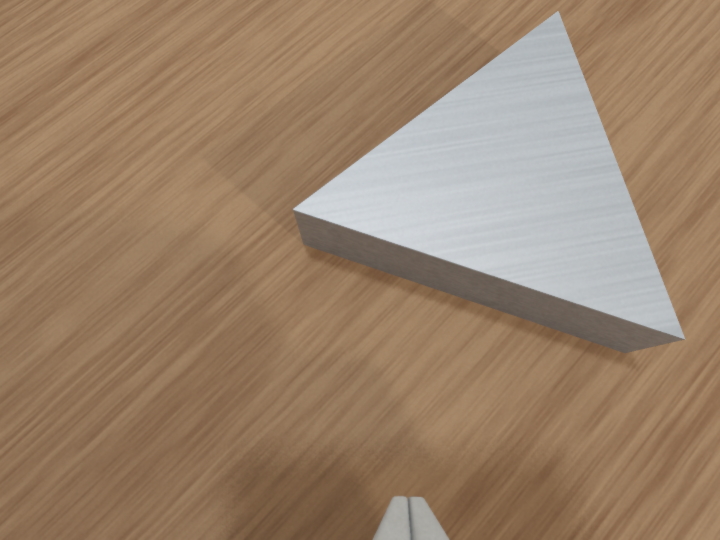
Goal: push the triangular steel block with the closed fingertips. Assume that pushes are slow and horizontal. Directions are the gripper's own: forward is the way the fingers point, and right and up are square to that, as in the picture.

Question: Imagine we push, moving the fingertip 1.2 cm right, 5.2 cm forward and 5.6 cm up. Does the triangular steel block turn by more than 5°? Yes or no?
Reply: Yes
